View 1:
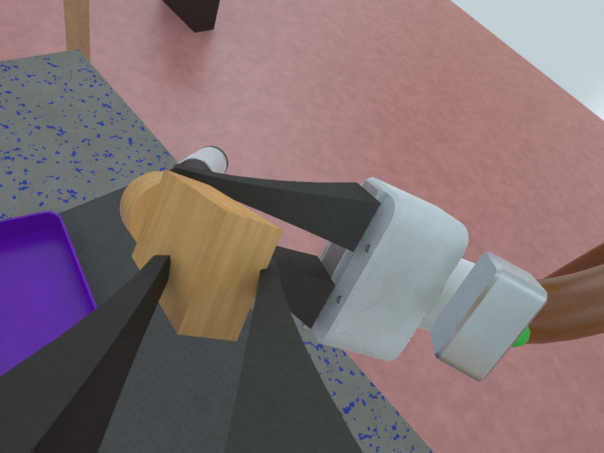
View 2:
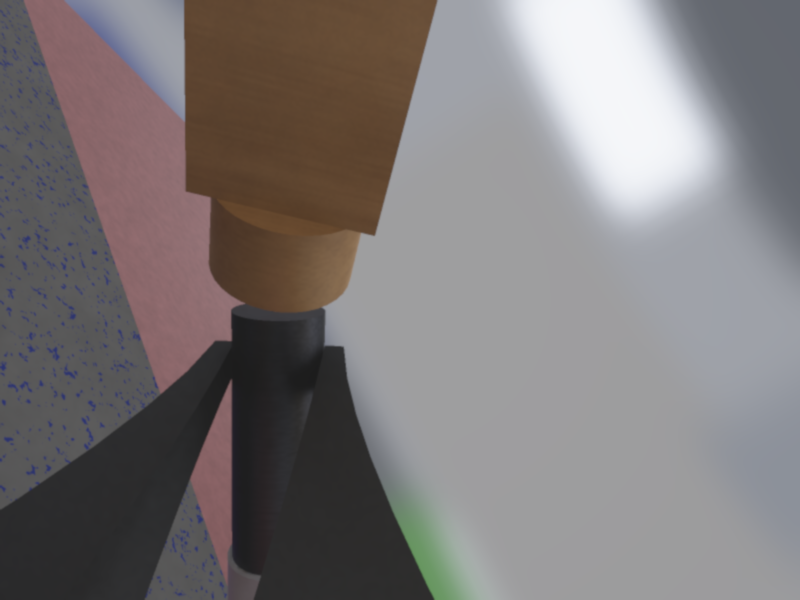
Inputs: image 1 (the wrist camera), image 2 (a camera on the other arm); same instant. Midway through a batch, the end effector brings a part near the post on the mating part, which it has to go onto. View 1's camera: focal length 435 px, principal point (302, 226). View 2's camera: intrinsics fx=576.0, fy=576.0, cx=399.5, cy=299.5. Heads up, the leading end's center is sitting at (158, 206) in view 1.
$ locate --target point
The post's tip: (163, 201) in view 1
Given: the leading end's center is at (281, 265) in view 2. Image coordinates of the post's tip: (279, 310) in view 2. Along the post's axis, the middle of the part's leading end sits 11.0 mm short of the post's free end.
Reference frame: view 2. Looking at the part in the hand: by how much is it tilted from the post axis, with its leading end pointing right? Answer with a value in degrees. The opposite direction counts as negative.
-5
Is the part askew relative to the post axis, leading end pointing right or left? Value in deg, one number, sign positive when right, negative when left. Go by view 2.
-5
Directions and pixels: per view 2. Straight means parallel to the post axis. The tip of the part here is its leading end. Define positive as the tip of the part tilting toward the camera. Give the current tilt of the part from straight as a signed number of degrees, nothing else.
-31
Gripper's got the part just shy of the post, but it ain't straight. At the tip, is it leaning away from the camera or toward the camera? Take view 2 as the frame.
Away
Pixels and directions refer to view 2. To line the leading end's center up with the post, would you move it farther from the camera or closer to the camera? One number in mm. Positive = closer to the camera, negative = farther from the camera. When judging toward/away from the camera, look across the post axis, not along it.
-1
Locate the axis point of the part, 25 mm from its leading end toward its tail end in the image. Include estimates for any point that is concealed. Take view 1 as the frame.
(174, 222)
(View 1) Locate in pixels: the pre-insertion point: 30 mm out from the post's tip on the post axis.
(142, 218)
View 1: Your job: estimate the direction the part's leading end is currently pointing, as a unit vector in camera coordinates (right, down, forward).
[-0.53, -0.30, 0.80]
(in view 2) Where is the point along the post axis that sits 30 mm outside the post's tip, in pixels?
(280, 183)
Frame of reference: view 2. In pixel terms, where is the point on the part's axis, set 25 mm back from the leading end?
(294, 172)
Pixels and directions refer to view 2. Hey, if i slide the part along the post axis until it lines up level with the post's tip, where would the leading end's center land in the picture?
(281, 310)
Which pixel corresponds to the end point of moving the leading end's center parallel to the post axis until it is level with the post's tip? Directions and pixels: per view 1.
(165, 200)
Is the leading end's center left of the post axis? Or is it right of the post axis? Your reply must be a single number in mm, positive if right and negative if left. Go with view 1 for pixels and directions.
1
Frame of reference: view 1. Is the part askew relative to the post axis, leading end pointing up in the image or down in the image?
Up
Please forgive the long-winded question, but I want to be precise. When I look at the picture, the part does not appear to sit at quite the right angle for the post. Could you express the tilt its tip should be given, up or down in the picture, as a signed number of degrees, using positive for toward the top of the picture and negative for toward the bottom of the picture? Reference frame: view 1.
-3°
